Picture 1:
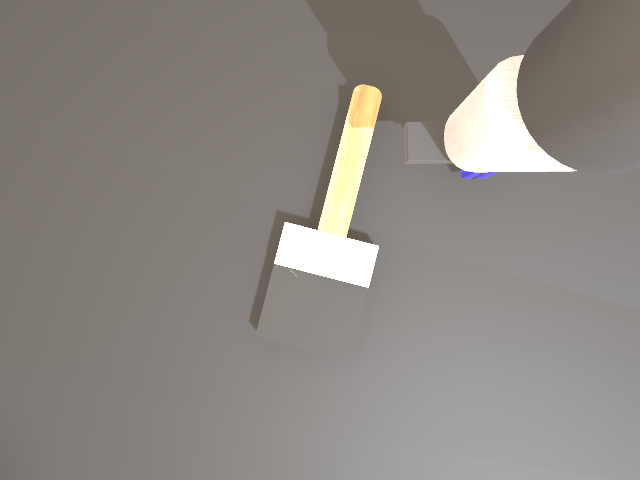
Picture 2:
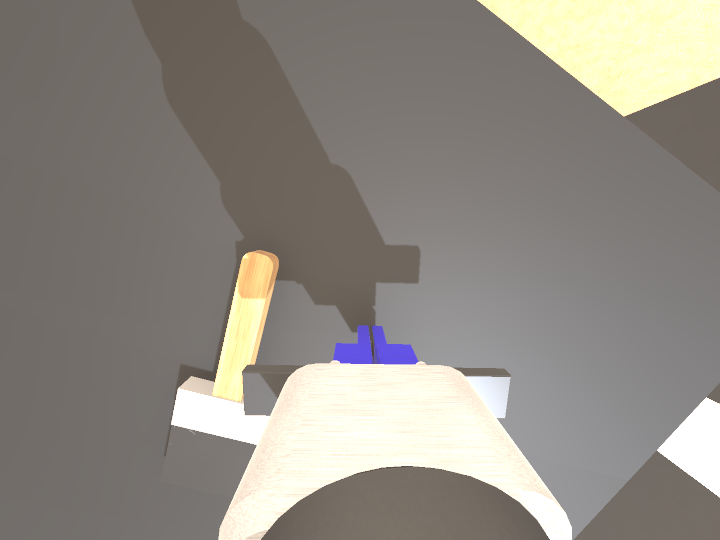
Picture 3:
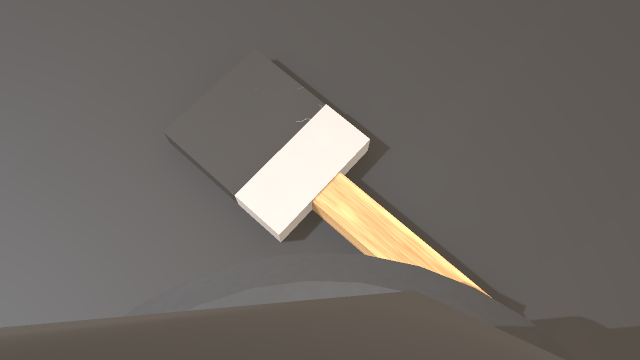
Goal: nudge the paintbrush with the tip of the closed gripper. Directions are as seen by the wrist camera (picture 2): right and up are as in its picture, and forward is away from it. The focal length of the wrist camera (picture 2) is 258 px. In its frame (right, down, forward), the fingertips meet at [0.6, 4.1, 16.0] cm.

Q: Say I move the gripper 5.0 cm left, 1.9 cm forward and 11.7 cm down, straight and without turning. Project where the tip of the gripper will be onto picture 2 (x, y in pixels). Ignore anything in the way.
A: [296, 497]

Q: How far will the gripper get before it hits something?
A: All the way

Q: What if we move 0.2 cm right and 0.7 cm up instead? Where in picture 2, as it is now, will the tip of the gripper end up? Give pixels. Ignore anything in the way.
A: [373, 324]
